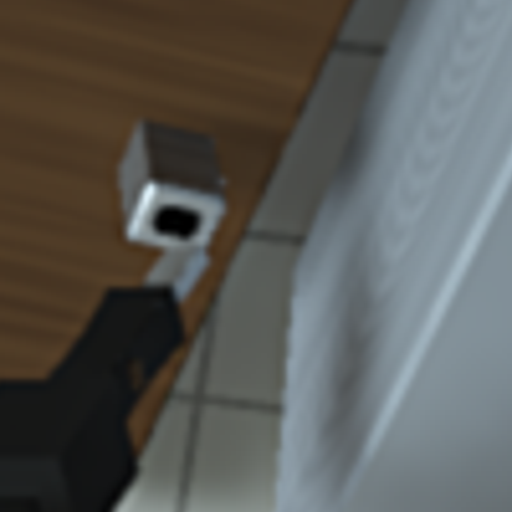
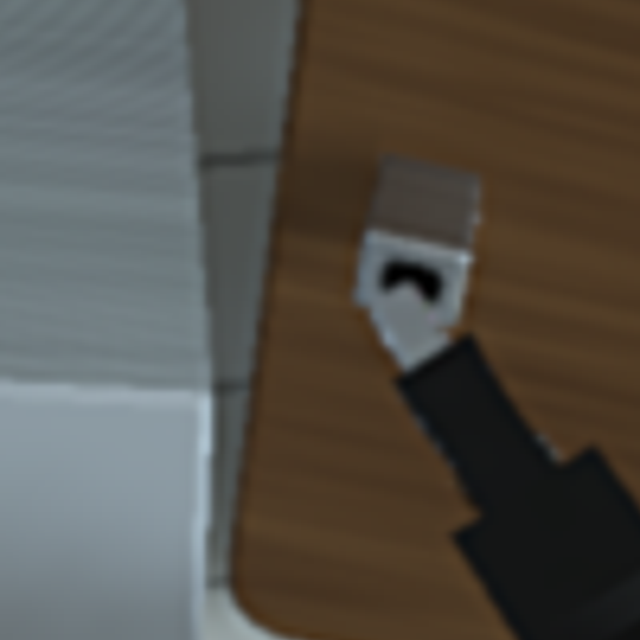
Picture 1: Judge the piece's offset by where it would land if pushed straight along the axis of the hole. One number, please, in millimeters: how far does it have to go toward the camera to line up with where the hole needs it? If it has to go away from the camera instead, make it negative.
+0.9 mm
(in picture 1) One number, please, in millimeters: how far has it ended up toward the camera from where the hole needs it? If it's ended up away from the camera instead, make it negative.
-0.9 mm
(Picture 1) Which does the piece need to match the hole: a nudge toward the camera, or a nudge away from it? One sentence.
It needs a nudge toward the camera.
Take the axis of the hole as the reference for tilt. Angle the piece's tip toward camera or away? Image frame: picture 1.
toward
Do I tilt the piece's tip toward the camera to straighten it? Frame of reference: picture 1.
Yes.
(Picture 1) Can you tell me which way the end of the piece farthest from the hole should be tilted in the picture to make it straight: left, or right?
Right
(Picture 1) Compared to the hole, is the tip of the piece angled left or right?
Right.
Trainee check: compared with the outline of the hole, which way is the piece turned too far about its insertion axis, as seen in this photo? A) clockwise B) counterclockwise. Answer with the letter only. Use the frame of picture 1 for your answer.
B
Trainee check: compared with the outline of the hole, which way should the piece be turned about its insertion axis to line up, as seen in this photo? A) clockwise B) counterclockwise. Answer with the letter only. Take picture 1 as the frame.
A
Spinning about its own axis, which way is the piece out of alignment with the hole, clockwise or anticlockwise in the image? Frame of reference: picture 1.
It's out anticlockwise.
